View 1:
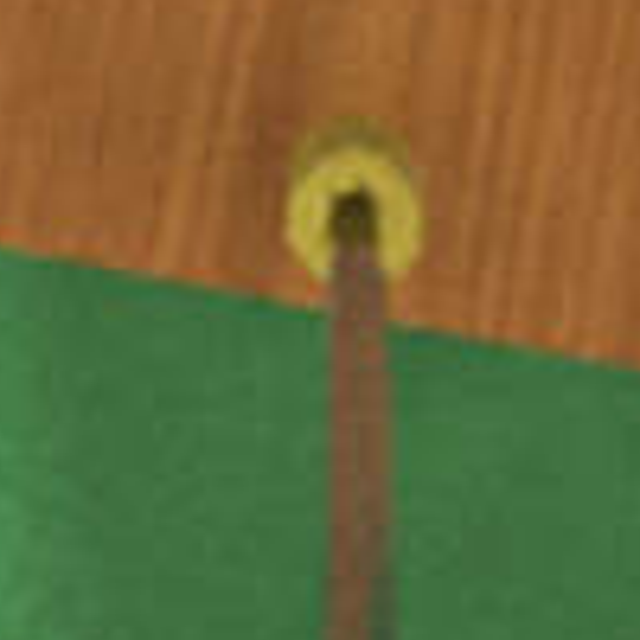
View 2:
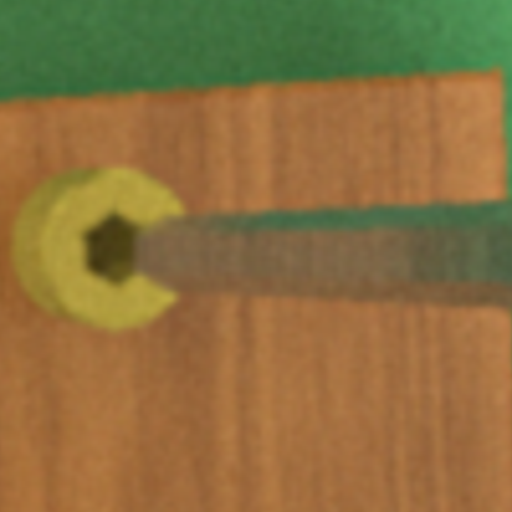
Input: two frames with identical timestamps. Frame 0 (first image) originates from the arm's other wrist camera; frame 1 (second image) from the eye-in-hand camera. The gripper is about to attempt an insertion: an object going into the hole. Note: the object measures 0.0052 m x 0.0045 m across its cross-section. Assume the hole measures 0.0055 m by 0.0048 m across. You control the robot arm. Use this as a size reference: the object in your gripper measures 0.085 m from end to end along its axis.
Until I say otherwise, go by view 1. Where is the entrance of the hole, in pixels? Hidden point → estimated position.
[354, 223]
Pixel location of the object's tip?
[354, 272]
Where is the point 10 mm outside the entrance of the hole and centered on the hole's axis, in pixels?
[355, 282]
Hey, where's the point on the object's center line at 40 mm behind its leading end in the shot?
[356, 607]
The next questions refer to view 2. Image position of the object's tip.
[164, 253]
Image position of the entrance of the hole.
[119, 249]
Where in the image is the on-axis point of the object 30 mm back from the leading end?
[385, 254]
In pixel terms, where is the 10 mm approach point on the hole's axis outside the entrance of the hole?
[175, 256]
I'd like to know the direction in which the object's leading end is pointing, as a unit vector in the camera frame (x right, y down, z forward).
[-0.25, 0.00, 0.97]
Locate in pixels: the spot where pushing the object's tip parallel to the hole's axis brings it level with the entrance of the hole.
[120, 248]
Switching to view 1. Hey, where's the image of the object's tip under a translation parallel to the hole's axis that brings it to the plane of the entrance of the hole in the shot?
[353, 224]
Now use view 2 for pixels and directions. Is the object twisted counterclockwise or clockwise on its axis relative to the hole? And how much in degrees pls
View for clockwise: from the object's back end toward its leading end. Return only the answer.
clockwise, 5°
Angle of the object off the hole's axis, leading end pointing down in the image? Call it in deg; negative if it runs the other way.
3
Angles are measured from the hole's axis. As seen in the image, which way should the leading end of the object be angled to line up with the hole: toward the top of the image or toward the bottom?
top
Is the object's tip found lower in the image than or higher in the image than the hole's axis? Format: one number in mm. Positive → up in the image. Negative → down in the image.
0
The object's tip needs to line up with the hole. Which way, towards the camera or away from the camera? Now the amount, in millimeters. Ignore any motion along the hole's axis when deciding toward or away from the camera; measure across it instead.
0 mm
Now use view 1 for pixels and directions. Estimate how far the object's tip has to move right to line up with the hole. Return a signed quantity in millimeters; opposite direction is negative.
0
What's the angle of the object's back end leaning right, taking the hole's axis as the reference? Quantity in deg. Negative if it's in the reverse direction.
-1
